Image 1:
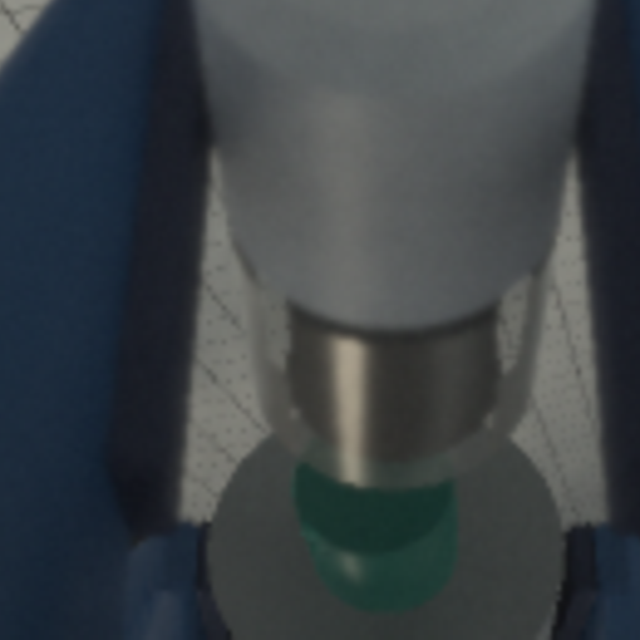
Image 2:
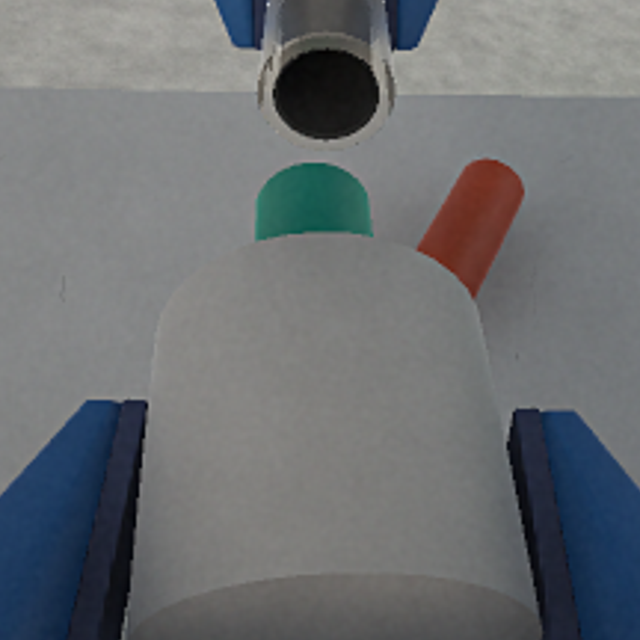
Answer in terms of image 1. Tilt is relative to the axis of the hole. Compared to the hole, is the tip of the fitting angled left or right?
Left.

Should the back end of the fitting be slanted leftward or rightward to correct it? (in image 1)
It should be slanted leftward.

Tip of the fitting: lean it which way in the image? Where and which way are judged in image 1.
Right

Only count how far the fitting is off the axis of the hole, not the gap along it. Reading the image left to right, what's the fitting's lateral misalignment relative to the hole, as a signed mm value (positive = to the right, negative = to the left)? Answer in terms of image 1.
-1.5 mm

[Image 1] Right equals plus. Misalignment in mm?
-1.5 mm

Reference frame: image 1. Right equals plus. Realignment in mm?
1.5 mm

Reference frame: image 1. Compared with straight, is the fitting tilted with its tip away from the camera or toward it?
It's tilted with its tip toward the camera.

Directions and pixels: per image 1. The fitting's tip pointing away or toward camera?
toward

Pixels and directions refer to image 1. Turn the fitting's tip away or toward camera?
away
